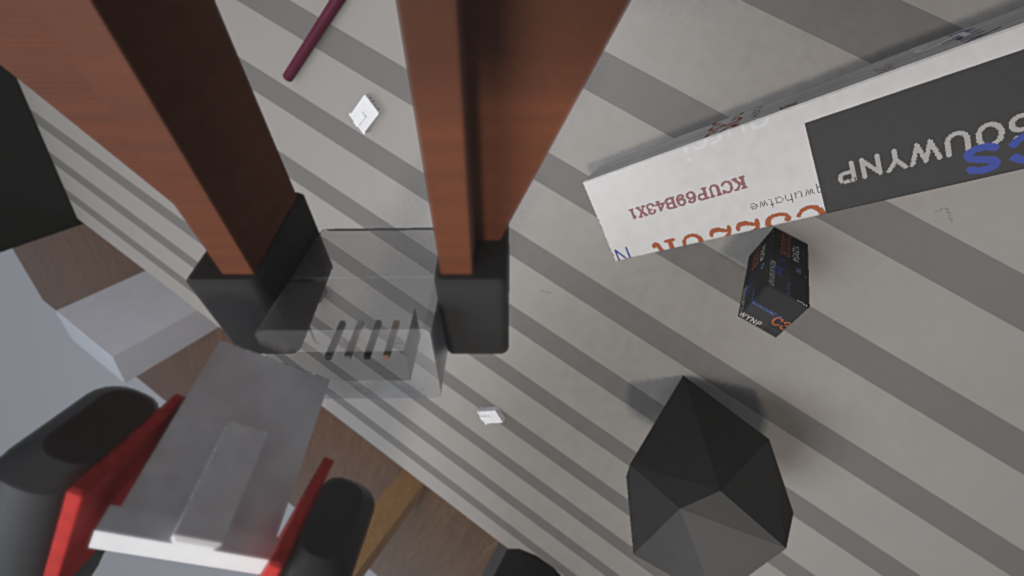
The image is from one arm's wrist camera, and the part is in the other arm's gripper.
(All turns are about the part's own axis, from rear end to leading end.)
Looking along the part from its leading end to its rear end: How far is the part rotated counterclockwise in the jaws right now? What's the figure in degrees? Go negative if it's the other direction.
8
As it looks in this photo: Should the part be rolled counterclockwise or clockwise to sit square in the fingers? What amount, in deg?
8° counterclockwise
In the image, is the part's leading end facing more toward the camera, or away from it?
away
